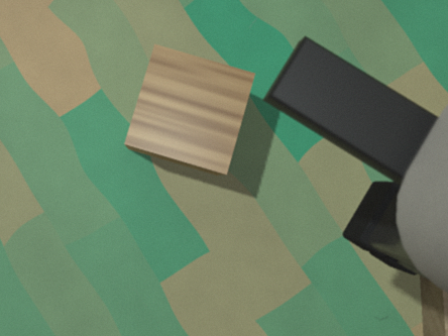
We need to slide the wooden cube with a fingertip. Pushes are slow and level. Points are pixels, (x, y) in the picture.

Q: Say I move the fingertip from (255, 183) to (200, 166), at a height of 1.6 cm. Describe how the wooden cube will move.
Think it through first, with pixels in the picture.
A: In the picture, it goes mostly left.
The center of mass is at (187, 113).
The push's line passes below the center of mass.
Pushing left, below the center of mass, turns it clockwise.
Answer: It slides, and turns clockwise by about 25° (seen from above).
